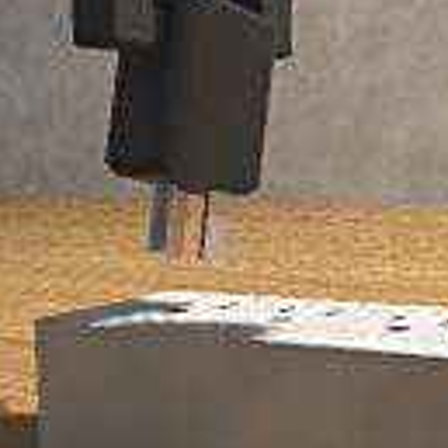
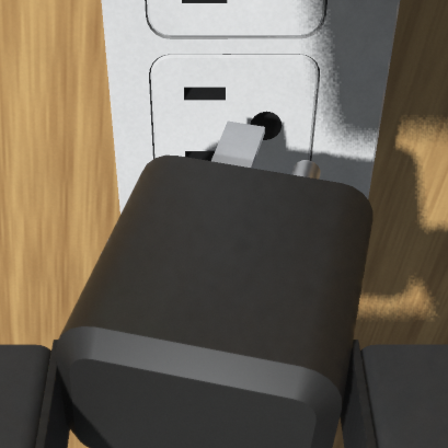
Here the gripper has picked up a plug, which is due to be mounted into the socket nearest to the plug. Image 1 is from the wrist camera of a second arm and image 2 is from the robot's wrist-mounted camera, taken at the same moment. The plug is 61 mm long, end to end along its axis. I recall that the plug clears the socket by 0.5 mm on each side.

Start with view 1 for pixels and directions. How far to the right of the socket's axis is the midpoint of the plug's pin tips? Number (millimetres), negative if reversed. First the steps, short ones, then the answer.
Leading end at [174, 256], socket at [193, 307]
Gap along the axis ≈ 13.0 mm
Pushed straight in, it lands at [176, 312]
Its miss has a component of 16.9 px left
Scale that way ≈ 4.27 px/mm
Offset = 16.9 / 4.27 = 4.0 mm
So: -4.0

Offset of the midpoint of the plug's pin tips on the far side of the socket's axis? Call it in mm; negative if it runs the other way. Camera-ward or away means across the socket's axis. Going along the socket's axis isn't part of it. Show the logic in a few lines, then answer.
View 1: leading end at [174, 256], socket at [193, 307]
View 2: leading end at [272, 165], socket at [233, 126]
Let g be the gap along the axis, d the offset away from view 1's camera, and s the offset to the right in view 1
s ≈ -3.9 mm
In view 1 it looks 12.1 mm out along the axis: 0.99 g + 0.15 d = 12.1
In view 2 it looks 6.5 mm across the axis (right is positive): -0.8 d - 0.6 s = 6.5
Solving: g = 13.0 mm, d = -5.2 mm
So: -5.2

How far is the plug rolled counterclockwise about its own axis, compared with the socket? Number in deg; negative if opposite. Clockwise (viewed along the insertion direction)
-3

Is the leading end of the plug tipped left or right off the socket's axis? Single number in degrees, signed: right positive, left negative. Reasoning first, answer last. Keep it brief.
Leading end at [174, 256]
50 mm back along its center line: [199, 48]
If it were straight, that would be at [165, 40]
The difference has a component of 34.0 px right
At about 4.32 px/mm, that's 34.0 / 4.32 = 7.9 mm
Its back end leans asin(7.9 / 50) = 9° that way, so its leading end points left
So: -9

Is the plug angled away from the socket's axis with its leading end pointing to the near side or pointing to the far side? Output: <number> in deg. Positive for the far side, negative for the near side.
-9
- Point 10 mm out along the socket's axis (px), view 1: [191, 266]
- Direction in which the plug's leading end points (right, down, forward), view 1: [-0.10, 0.99, -0.11]
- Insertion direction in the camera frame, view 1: [0.03, 1.00, 0.07]
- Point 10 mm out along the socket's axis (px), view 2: [234, 157]
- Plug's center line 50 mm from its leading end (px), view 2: [208, 367]
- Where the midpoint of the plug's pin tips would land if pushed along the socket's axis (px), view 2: [269, 124]
